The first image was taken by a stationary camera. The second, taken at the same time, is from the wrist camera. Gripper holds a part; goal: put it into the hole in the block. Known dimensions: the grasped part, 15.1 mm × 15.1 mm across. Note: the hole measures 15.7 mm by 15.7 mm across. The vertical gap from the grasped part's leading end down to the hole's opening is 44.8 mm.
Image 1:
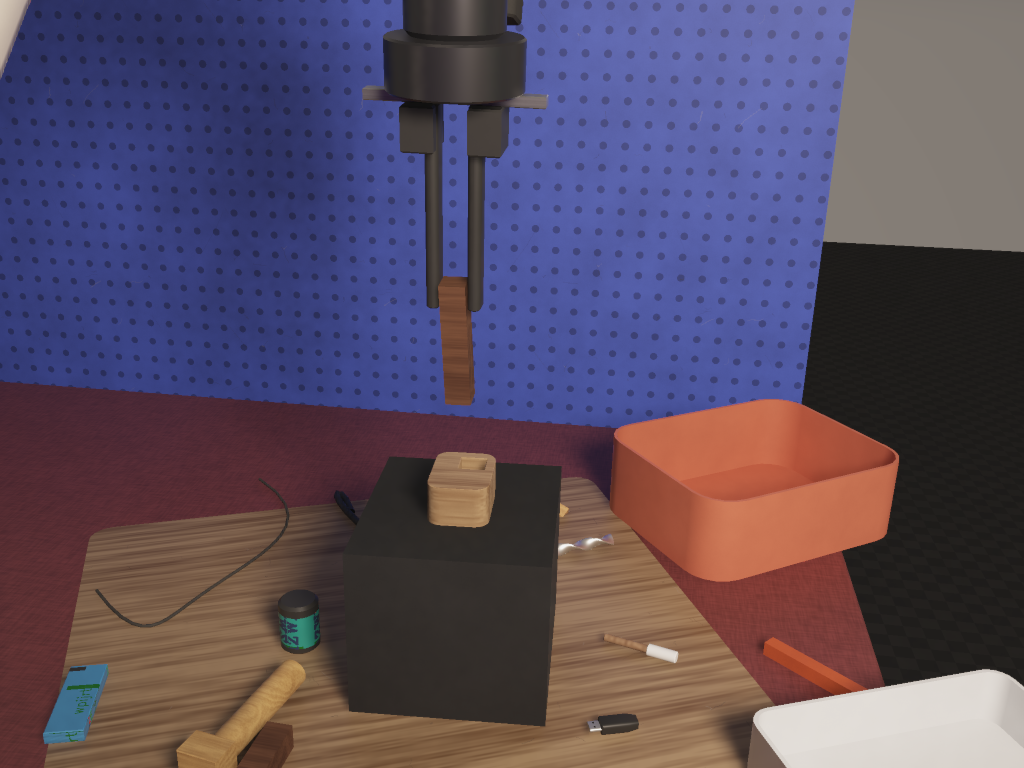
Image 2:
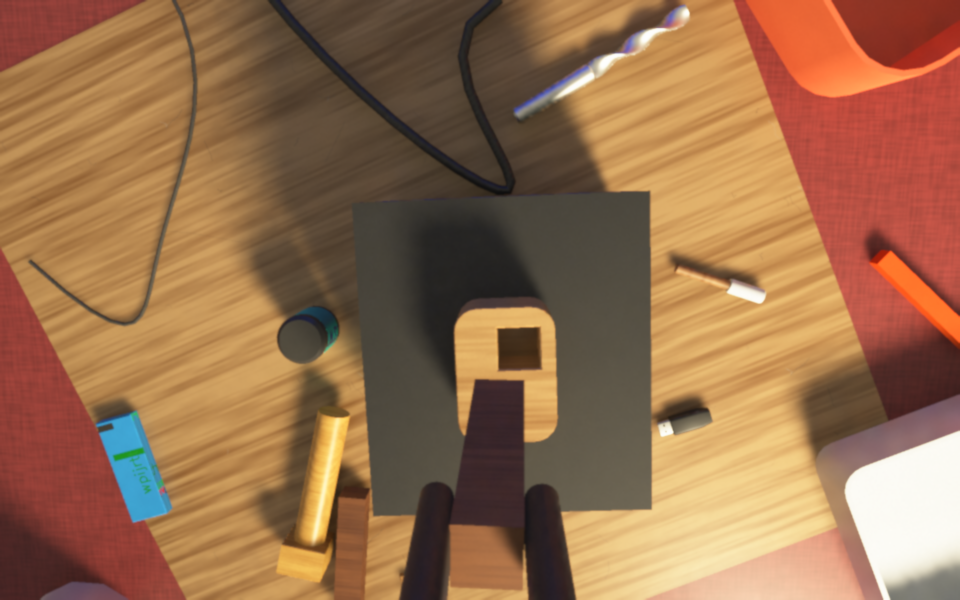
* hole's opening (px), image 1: [472, 463]
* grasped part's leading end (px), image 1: [460, 398]
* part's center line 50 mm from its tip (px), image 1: [456, 322]
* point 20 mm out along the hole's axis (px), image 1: [473, 433]
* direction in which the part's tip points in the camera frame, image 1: [0.02, 0.88, 0.48]
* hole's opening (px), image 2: [518, 348]
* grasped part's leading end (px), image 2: [499, 402]
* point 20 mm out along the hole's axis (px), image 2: [519, 361]
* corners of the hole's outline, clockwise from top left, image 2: [496, 328], [539, 326], [540, 368], [498, 369]
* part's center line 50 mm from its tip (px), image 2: [492, 491]
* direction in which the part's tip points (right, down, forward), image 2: [0.06, -0.29, 0.96]
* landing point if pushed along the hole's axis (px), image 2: [500, 366]
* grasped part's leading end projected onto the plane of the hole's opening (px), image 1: [459, 467]
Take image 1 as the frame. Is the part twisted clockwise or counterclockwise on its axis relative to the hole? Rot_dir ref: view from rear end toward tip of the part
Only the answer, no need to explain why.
clockwise
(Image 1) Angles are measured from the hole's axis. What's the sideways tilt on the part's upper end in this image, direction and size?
Left, 2.9°
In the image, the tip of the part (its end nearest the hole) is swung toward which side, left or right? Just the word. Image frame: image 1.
right
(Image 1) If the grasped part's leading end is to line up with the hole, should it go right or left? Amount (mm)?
right, 8 mm
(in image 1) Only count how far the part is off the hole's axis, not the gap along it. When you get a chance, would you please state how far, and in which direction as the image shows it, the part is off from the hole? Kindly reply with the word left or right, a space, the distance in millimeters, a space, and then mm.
left 8 mm
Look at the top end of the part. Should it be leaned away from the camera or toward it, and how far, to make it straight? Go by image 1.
Away from the camera, 7.6 degrees
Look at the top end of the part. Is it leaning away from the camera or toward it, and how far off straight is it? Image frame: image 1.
Toward the camera, 7.6 degrees
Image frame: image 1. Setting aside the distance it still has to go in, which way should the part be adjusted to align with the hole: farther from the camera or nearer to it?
Farther
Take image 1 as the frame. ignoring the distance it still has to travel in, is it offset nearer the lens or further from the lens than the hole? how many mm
nearer the lens, 6 mm
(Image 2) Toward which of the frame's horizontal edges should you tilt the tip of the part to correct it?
Toward the bottom edge
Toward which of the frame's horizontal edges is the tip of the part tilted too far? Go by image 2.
Toward the top edge
